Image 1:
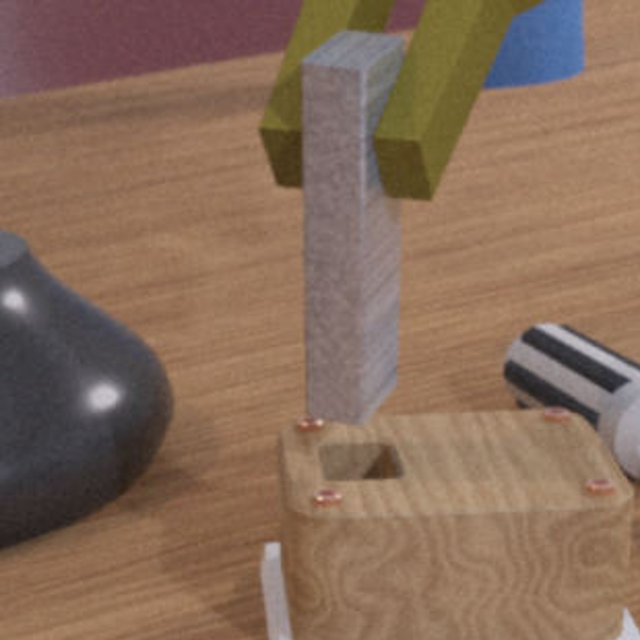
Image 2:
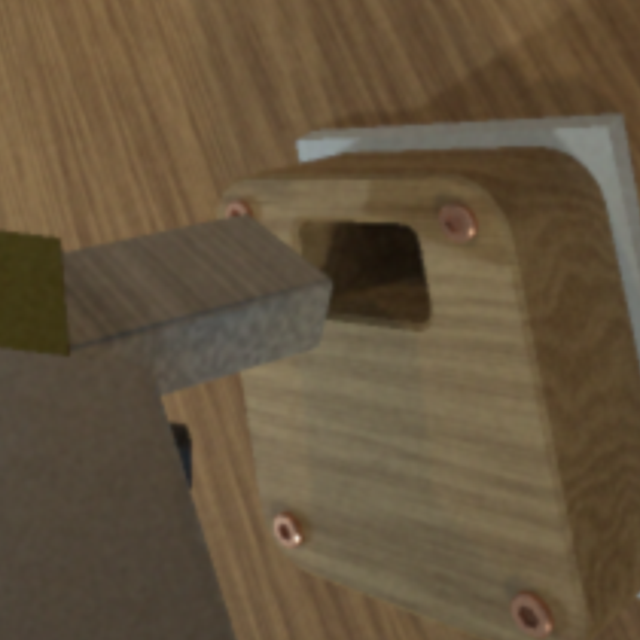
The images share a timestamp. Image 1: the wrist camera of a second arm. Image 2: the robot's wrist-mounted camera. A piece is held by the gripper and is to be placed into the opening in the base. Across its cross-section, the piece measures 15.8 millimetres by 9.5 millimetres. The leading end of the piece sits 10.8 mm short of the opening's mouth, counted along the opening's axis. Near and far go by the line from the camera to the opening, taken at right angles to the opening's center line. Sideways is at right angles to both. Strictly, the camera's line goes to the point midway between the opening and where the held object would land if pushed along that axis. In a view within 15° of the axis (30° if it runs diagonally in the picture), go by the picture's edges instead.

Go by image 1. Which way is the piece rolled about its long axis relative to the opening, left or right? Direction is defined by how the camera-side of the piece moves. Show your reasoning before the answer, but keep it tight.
Across its tip, its midline runs from [323, 393] to [381, 404]
Matched to the opening, that would run from [321, 400] to [383, 397]
So it's rolled about 27° left
So: Left

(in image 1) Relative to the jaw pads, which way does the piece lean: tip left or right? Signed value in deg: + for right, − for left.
-2

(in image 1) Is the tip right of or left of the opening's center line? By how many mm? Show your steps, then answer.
Tip at [352, 398], opening at [357, 458]
Gap along the axis ≈ 10.8 mm
Pushed straight in, it lands at [352, 465]
Its miss has a component of 4.9 px left
Scale that way ≈ 6.38 px/mm
Offset = 4.9 / 6.38 = 0.8 mm
So: Left, 0.8 mm

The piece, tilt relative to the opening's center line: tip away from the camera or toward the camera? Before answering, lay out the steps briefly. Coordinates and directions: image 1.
If it were straight, the piece would be seen about 72° from end-on
It's seen about 63° from end-on
Its rear end leans 72 - 63 = 9° toward the camera, so its tip points away from the camera
So: Away

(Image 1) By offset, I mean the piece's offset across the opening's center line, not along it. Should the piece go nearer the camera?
No

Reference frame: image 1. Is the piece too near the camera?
Yes

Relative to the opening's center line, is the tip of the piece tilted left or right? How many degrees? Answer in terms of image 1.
0°
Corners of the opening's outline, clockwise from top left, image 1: [316, 440], [387, 437], [401, 476], [325, 479]
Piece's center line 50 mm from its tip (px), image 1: [353, 62]
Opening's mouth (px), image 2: [357, 270]
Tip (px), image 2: [279, 278]
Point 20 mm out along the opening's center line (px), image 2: [251, 307]
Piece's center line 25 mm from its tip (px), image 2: [106, 322]
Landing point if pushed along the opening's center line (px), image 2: [333, 259]

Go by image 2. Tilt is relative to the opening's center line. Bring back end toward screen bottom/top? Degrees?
Toward screen bottom, 3°

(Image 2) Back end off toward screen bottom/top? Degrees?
Toward screen top, 3°
